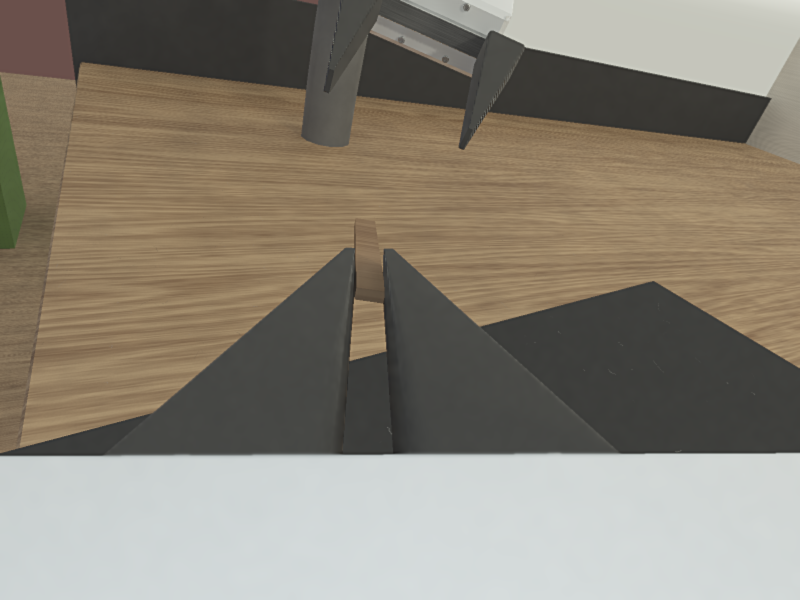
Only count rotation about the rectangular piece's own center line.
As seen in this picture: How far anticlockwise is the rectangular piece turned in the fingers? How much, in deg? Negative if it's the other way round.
-9
